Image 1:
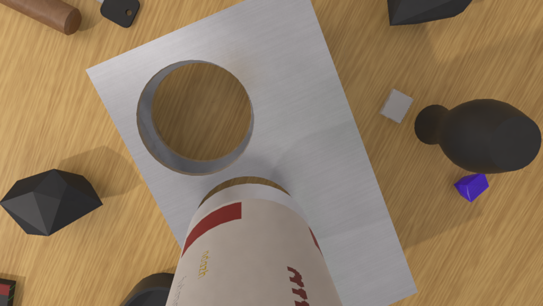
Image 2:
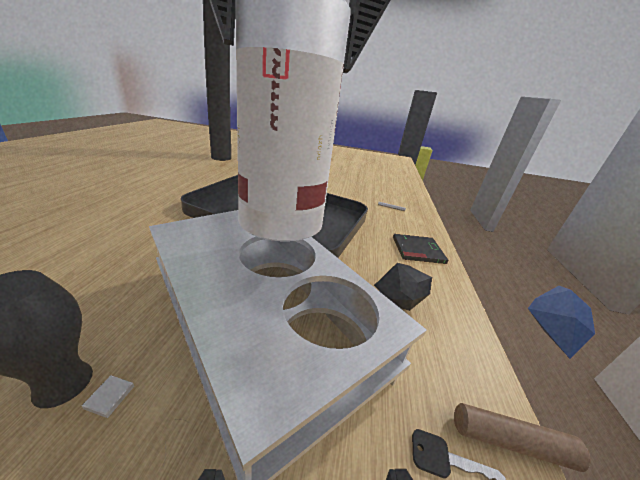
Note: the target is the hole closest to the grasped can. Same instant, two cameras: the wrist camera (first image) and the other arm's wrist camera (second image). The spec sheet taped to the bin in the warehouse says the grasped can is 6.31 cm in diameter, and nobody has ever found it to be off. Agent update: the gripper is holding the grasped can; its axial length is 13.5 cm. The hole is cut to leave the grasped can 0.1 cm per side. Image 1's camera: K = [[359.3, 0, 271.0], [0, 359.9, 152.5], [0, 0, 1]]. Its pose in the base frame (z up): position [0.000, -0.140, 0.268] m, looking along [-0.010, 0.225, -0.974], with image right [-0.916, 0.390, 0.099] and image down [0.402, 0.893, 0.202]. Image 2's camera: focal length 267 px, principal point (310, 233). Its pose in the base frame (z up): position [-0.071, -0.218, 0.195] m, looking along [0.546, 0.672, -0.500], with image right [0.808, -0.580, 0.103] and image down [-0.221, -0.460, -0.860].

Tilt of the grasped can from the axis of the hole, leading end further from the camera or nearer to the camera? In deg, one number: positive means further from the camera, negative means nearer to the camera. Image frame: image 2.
-4

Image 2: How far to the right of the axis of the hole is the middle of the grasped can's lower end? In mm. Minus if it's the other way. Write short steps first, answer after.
Leading end at (281, 223), hole at (278, 252)
Gap along the axis ≈ 32.8 mm
Pushed straight in, it lands at (279, 257)
Its miss has a component of 1.4 px to the right
Scale that way ≈ 1.19 px/mm
Offset = 1.4 / 1.19 = 1.2 mm
So: 1.2

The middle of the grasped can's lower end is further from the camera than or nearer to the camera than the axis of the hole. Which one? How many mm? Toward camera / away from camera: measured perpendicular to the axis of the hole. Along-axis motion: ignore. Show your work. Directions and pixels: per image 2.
Image 2: leading end at (281, 223), hole at (278, 252)
Image 1: leading end at (250, 240), hole at (248, 228)
Let g be the gap along the axis, d the offset away from image 2's camera, and s the offset to the right in image 2
s ≈ 1.2 mm
In image 2 it looks 22.6 mm out along the axis: 0.82 g + 0.57 d = 22.6
In image 1 it looks 6.0 mm out along the axis: 0.4 g + 0.9 d - 0.2 s = 6.0
Solving: g = 32.9 mm, d = -7.7 mm
So: 7.7 mm nearer
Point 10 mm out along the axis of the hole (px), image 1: (248, 235)
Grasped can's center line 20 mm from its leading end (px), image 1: (251, 262)
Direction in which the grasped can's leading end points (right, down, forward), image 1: [-0.08, -0.27, 0.96]
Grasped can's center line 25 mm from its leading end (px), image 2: (282, 192)
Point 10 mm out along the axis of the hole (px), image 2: (278, 242)
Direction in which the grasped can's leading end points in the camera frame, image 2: [-0.10, 0.90, 0.43]
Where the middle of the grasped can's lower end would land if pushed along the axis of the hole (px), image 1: (247, 216)

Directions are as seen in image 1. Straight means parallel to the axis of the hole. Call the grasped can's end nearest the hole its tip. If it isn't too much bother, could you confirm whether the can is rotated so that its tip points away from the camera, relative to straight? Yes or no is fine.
No

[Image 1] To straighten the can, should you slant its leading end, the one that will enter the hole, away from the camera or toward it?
away
